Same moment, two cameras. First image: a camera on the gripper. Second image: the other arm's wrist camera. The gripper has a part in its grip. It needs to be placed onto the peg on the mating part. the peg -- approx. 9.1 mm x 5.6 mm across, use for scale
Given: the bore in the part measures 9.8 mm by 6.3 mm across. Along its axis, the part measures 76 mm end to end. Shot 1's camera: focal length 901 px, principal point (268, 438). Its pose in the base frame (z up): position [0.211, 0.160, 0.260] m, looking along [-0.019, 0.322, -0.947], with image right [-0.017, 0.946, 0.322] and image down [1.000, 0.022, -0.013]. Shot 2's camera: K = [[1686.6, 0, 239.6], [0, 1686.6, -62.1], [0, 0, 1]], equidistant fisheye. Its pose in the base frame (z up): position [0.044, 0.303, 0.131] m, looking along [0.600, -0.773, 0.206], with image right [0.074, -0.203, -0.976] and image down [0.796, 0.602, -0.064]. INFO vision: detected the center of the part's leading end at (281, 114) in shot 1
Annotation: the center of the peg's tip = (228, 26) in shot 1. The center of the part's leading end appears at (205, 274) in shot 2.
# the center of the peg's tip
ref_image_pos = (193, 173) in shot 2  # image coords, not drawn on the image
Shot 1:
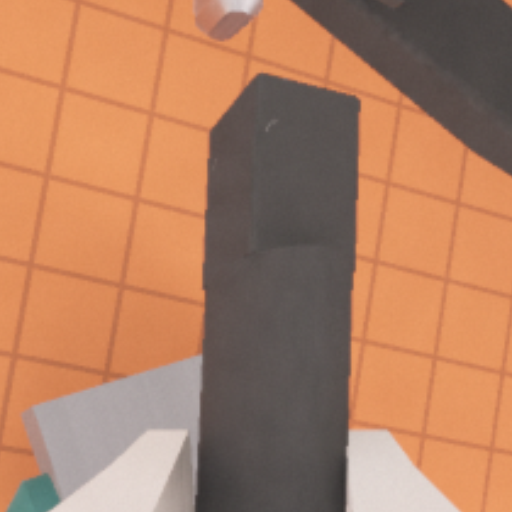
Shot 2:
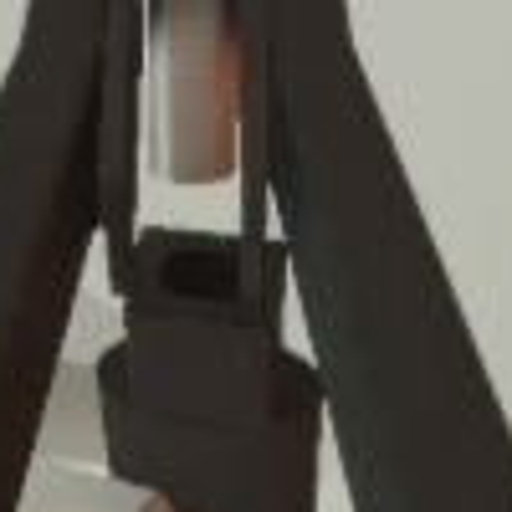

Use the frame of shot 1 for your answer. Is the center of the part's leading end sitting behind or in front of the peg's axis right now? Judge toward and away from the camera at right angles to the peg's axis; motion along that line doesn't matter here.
behind

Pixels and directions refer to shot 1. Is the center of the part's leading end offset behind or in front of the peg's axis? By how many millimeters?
5 mm behind

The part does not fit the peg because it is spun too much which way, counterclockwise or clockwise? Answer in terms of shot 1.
counterclockwise

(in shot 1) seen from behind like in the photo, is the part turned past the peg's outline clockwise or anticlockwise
anticlockwise

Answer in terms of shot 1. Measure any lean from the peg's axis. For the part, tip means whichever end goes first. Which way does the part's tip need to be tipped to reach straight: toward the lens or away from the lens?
Toward the lens, by 2°.

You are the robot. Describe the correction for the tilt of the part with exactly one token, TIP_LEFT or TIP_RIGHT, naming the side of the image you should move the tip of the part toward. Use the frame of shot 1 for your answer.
TIP_LEFT

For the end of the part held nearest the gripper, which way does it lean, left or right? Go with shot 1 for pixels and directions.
left

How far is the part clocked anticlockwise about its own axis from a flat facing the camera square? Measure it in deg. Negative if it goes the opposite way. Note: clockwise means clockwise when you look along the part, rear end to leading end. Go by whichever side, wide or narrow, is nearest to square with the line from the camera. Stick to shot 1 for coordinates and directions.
-23

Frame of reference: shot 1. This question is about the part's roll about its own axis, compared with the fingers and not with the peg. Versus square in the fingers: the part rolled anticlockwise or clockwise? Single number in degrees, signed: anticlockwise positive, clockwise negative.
-26

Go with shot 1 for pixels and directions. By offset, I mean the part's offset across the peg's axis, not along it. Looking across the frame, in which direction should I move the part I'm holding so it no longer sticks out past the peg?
To the left.

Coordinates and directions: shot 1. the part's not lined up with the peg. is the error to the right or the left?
to the right
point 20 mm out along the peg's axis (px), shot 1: (234, 211)
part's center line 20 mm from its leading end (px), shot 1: (274, 292)
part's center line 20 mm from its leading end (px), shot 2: (209, 383)
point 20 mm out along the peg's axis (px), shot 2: (195, 302)
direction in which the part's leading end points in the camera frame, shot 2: [-0.01, -0.76, -0.65]
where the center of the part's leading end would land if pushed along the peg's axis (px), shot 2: (204, 223)
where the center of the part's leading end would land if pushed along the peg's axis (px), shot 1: (279, 47)
